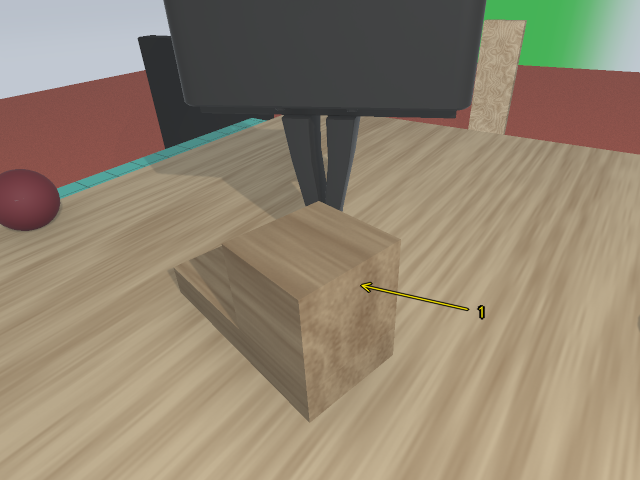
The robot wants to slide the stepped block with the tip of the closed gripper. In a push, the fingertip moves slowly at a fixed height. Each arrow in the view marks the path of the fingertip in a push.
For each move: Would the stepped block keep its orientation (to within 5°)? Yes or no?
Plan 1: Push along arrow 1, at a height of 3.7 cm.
Yes
